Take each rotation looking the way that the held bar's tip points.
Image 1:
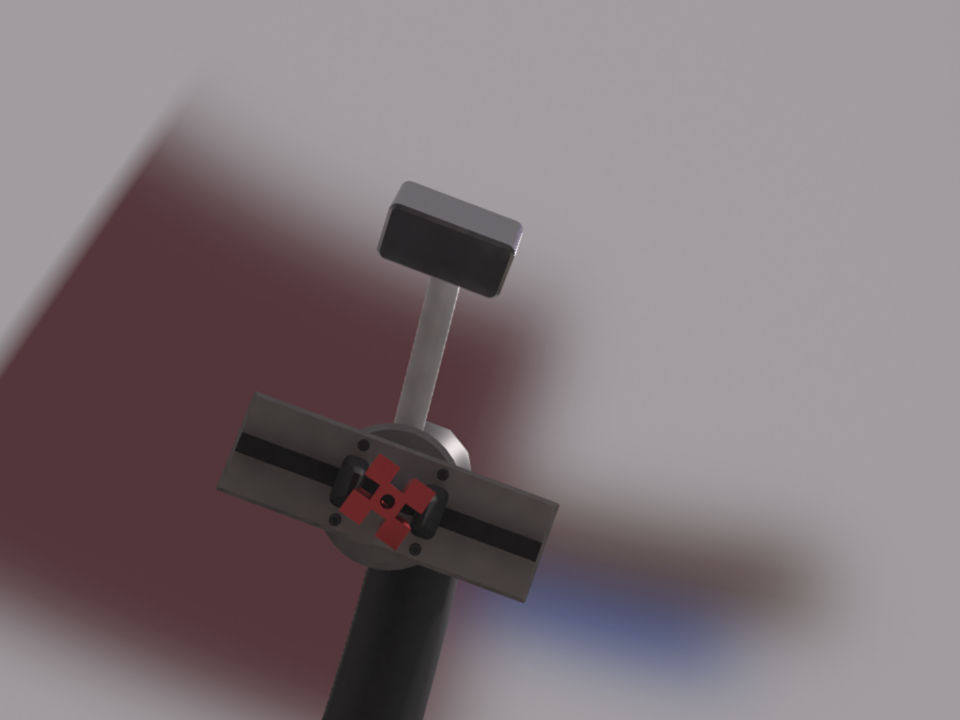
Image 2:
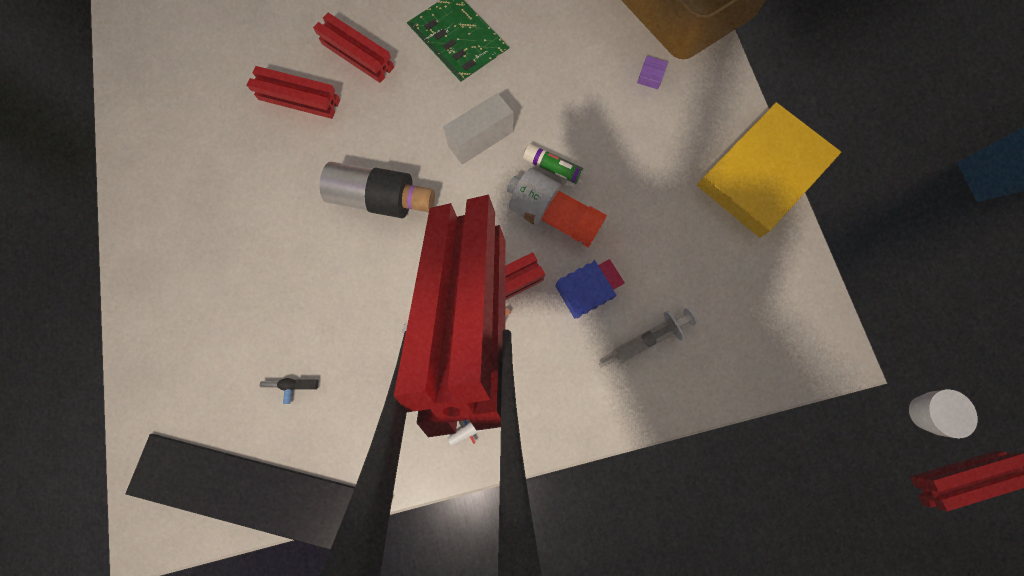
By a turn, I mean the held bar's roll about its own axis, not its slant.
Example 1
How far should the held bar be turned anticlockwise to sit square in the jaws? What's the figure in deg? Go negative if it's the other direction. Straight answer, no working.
-14.8

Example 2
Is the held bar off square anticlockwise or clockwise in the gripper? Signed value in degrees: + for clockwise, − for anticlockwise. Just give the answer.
-14.8

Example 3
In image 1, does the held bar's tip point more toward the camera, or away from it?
Toward
